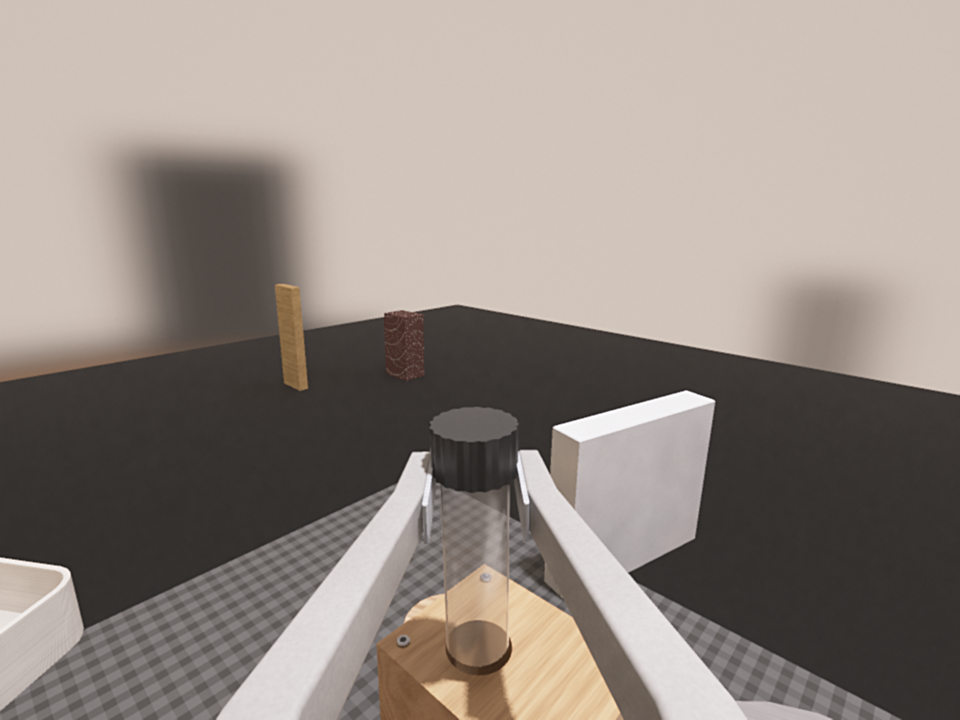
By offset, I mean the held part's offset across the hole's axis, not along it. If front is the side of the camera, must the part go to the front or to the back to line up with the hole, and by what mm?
To the back, 3.4 mm.
